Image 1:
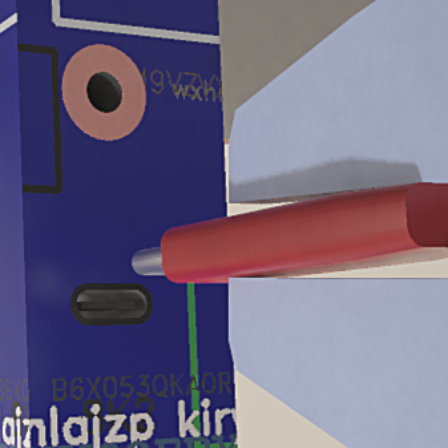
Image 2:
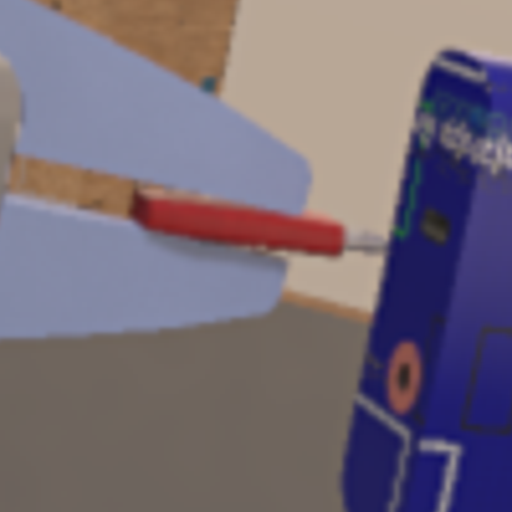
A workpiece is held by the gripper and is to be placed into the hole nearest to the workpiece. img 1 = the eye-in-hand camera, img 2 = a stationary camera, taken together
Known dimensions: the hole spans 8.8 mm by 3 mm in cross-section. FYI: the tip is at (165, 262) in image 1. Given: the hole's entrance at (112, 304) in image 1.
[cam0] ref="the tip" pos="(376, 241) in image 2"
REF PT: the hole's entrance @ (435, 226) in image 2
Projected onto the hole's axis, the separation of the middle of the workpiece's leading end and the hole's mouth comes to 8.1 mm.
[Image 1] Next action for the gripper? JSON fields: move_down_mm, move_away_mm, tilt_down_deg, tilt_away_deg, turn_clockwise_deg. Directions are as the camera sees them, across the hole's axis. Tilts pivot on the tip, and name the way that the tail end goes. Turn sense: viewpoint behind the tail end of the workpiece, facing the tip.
{"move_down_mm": 3.5, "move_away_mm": -1.9, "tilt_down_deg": 0, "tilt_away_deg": 0, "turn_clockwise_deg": 0}
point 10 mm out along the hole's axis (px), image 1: (165, 298)
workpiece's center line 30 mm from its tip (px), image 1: (397, 225)
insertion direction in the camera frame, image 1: [-0.39, 0.07, 0.92]
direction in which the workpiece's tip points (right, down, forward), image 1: [-0.39, 0.07, 0.92]
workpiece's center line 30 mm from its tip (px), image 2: (178, 214)
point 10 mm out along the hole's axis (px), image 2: (372, 217)
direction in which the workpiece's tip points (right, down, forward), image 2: [0.87, 0.11, 0.49]
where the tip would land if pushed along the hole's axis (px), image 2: (426, 248)
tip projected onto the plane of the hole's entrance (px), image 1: (122, 269)
